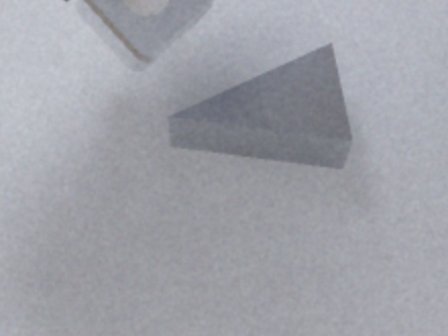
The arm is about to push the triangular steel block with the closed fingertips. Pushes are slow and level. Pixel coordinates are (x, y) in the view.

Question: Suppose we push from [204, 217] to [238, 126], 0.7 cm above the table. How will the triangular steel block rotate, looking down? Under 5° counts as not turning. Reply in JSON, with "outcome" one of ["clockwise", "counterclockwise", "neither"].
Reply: {"outcome": "clockwise"}
